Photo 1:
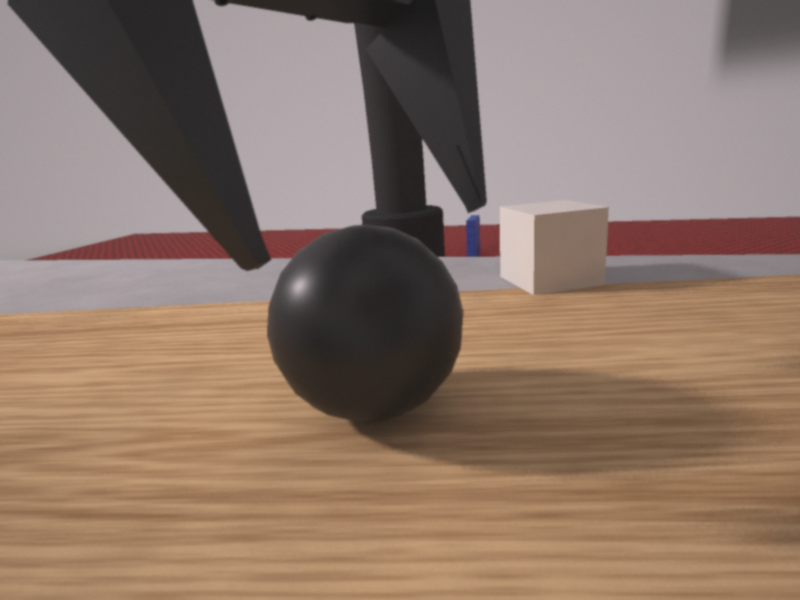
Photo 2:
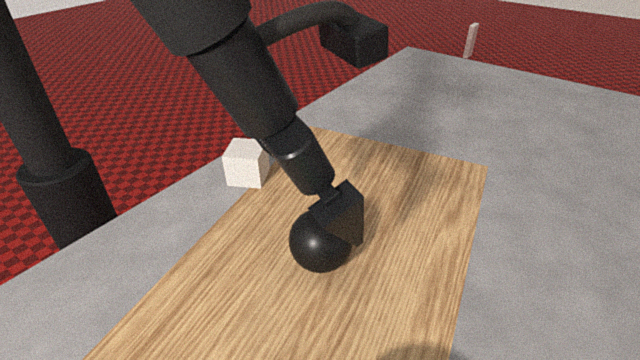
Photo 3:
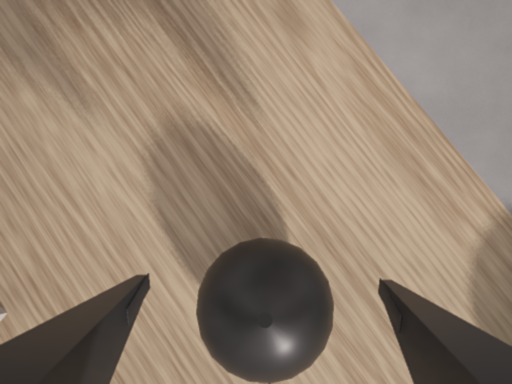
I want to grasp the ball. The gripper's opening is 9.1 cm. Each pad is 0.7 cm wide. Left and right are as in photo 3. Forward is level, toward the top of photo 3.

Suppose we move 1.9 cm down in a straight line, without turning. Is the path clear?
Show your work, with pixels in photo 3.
Path of the gripper's tip: (263, 283) to (263, 278)
Height above the table: 6.4 cm to 4.5 cm
Nothing is in the way.
Answer: Yes.
